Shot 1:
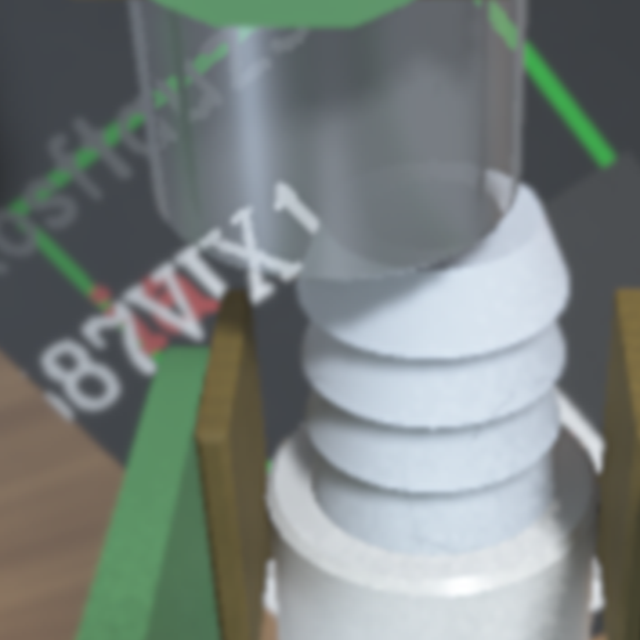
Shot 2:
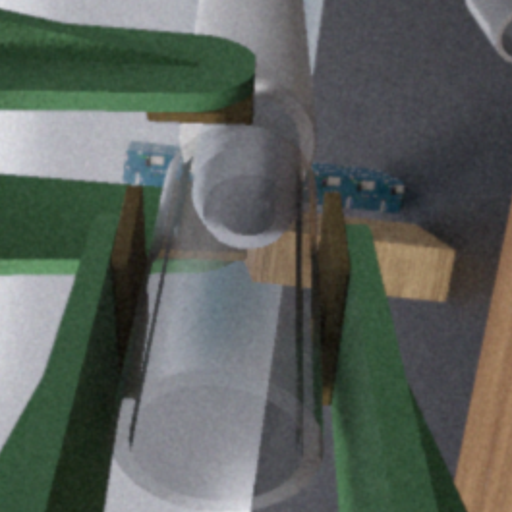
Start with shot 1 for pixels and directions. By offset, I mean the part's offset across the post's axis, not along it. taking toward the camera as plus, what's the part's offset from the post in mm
+1 mm

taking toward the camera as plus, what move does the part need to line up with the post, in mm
-1 mm

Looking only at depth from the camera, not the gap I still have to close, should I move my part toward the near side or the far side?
Toward the far side.

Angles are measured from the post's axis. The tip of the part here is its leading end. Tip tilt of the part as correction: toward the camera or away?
As correction, the tip should be tilted 2° toward the camera.

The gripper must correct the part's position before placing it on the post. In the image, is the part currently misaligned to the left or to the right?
To the left

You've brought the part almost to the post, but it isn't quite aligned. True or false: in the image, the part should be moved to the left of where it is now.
False

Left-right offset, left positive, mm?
5 mm
